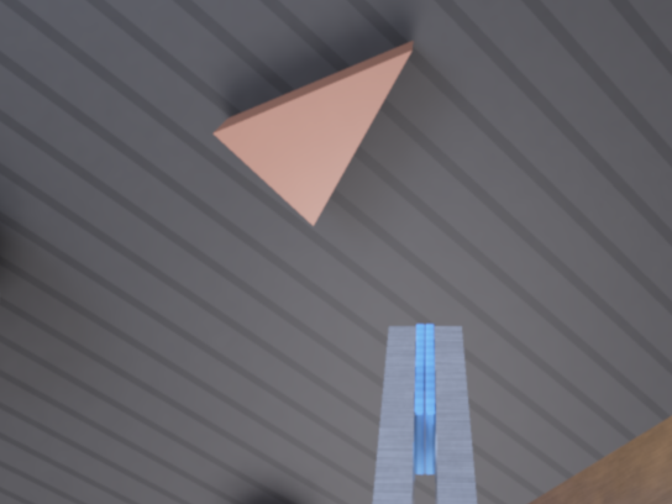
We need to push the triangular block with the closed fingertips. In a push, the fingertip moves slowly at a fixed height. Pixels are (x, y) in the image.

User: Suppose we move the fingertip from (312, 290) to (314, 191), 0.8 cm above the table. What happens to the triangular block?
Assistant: It slides along with almost no turn.
